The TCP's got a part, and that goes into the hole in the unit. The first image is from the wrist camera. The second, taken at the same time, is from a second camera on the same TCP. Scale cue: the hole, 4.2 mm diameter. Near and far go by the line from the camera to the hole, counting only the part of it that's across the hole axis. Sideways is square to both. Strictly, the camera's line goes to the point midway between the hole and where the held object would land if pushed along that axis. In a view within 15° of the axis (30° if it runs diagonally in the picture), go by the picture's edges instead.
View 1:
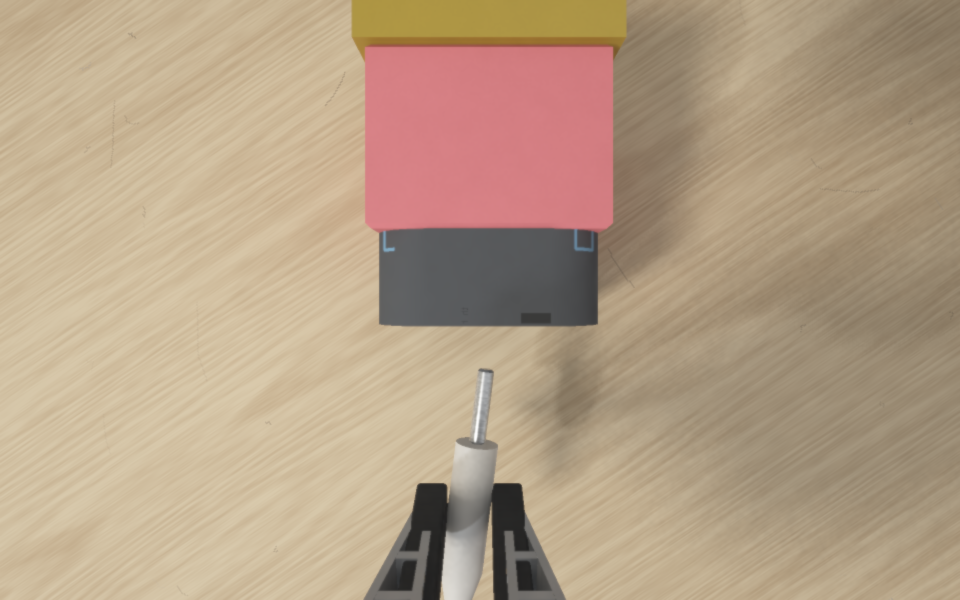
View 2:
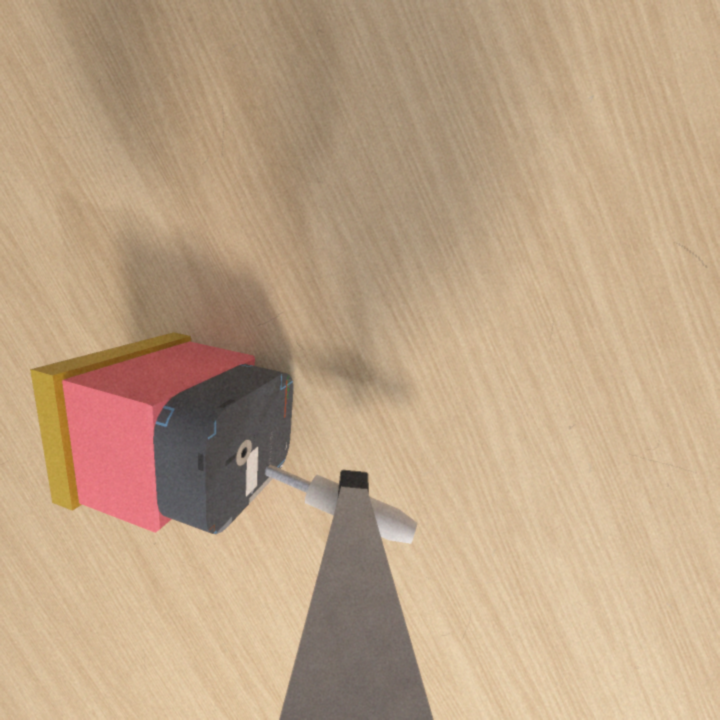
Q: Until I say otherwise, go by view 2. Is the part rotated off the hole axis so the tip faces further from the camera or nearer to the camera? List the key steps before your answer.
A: If it were straight, the part would be seen about 66° from end-on
It's seen about 70° from end-on
Its tail end leans 70 - 66 = 4° further from the camera, so its tip points nearer to the camera
So: Nearer
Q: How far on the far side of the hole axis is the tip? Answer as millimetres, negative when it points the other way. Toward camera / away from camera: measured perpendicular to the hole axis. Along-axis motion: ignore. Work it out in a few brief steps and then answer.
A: View 2: tip at (266, 469), hole at (244, 452)
View 1: tip at (486, 368), hole at (495, 321)
Let g be the gap along the axis, d the offset away from view 2's camera, and s the offset downward in view 2
s ≈ 3.3 mm
In view 2 it looks 9.6 mm out along the axis: 0.89 g + 0.46 d - 0.01 s = 9.6
In view 1 it looks -2.1 mm across the axis (right is positive): -0.63 d - 0.78 s = -2.1
Solving: g = 11.2 mm, d = -0.8 mm
So: -0.8
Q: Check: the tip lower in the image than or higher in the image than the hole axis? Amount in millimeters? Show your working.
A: Tip at (266, 469), hole at (244, 452)
Gap along the axis ≈ 11.3 mm
Pushed straight in, it lands at (239, 461)
Its miss has a component of 9.4 px toward the bottom of the picture
Scale that way ≈ 2.85 px/mm
Offset = 9.4 / 2.85 = 3.3 mm
So: 3.3 mm lower
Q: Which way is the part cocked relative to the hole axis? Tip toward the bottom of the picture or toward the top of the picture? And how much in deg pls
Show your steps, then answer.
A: Tip at (266, 469)
50 mm back along its center line: (398, 526)
If it were straight, that would be at (402, 510)
The difference has a component of 16.5 px toward the bottom of the picture
At about 3.25 px/mm, that's 16.5 / 3.25 = 5.1 mm
Its tail end leans asin(5.1 / 50) = 6° that way, so its tip points toward the top of the picture
So: 6 deg up
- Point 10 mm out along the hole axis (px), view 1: (495, 362)
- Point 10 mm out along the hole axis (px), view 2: (267, 459)
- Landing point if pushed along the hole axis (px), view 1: (486, 321)
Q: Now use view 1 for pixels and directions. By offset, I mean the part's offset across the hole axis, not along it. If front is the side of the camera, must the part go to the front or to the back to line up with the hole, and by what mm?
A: To the back, 2.6 mm.
